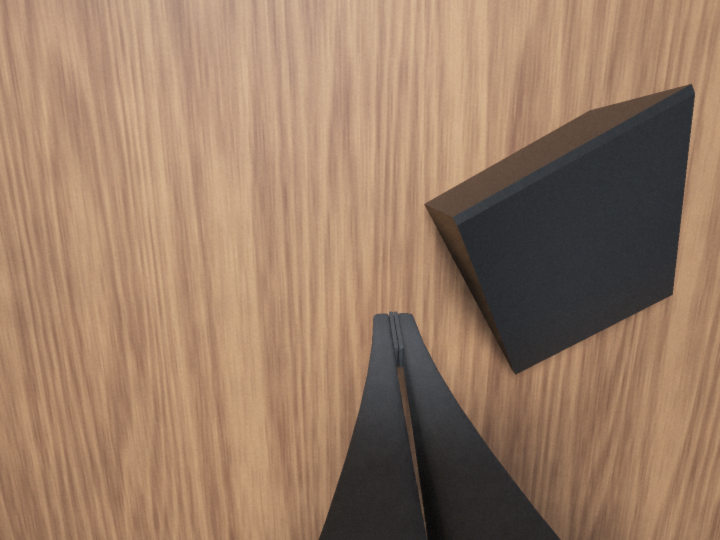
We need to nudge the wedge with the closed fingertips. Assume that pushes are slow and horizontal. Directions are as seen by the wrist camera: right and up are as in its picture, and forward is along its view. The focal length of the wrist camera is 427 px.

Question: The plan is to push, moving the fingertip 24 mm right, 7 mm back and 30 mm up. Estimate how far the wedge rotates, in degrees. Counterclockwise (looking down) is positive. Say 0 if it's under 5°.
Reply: -20
